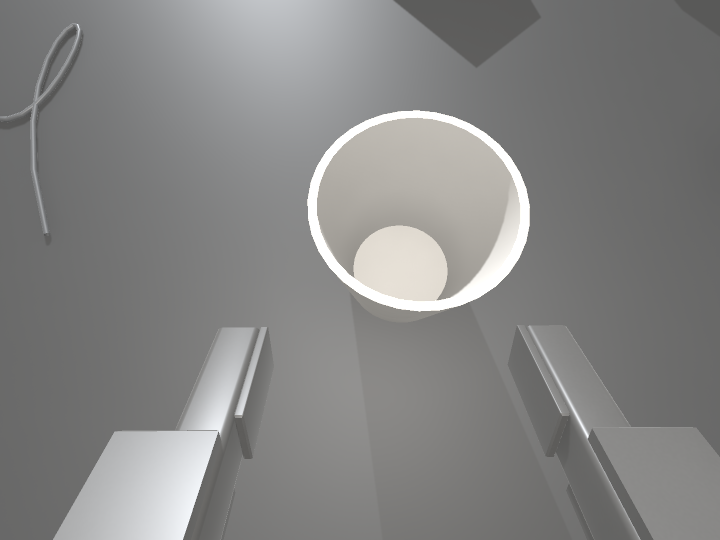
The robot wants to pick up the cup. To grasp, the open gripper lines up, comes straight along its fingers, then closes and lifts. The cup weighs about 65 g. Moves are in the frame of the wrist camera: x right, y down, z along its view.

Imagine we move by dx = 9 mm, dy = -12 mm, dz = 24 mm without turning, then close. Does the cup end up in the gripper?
No.

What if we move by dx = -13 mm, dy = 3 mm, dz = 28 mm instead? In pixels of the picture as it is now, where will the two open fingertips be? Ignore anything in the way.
(252, 342) and (452, 341)

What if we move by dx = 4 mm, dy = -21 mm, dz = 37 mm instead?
(299, 279) and (489, 278)

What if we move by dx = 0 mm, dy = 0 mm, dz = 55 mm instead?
(296, 325) and (468, 323)

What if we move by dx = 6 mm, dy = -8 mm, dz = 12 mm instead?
(296, 317) and (518, 315)

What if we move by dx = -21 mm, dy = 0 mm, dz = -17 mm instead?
(184, 357) and (457, 355)

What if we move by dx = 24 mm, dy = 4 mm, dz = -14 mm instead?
(343, 367) and (609, 365)

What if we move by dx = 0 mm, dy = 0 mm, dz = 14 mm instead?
(279, 339) and (498, 338)
